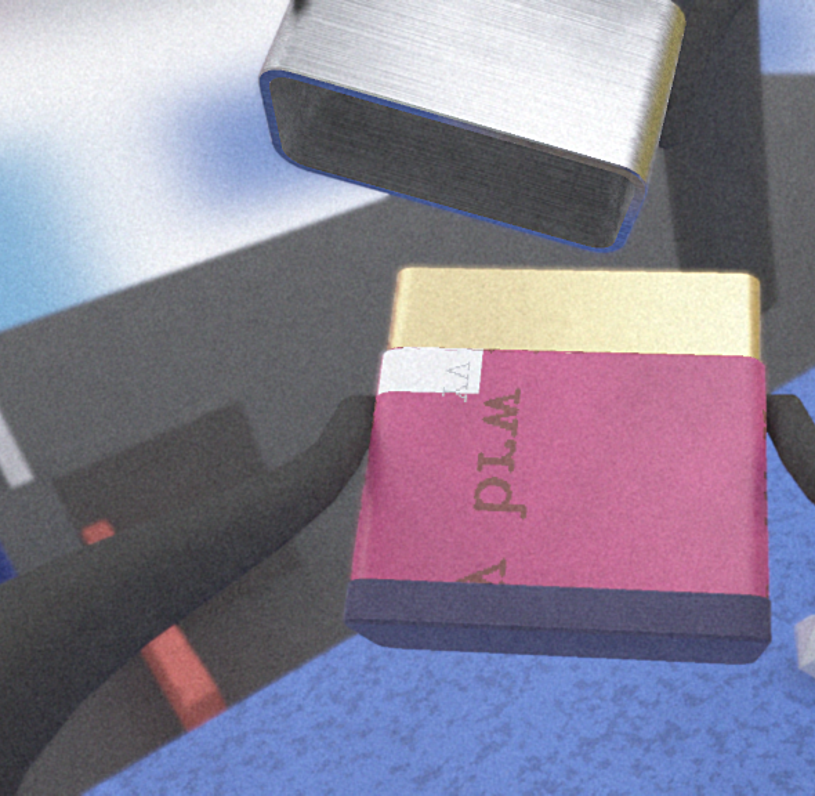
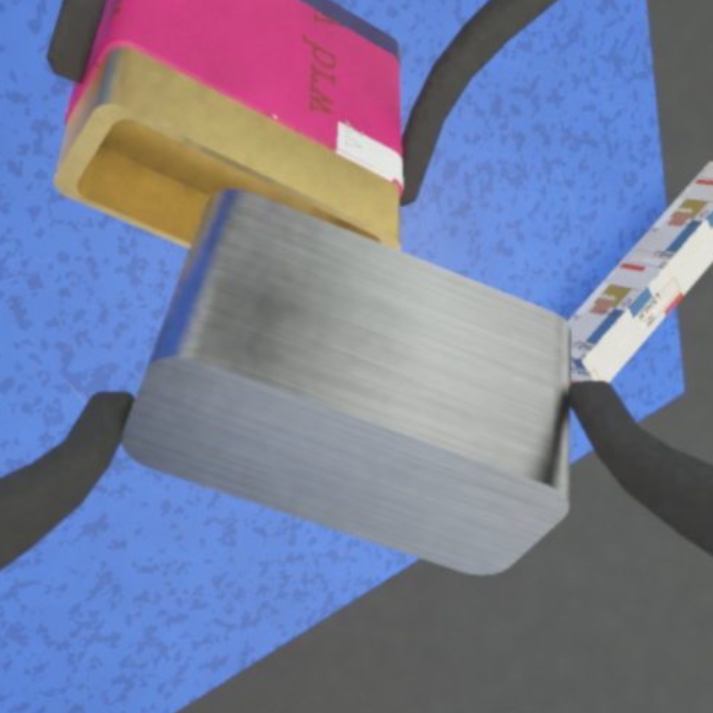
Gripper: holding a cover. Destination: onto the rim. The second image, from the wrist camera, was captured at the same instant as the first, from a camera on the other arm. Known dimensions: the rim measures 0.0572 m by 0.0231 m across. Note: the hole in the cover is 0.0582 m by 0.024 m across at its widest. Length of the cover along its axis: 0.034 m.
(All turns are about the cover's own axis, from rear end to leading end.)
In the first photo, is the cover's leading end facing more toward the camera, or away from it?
toward

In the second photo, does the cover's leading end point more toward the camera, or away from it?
away

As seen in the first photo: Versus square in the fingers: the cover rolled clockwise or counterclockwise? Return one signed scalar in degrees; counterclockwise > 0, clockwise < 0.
+22

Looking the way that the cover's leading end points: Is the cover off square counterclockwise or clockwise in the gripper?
clockwise

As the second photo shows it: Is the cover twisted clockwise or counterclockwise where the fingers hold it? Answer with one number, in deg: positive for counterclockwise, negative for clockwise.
-22
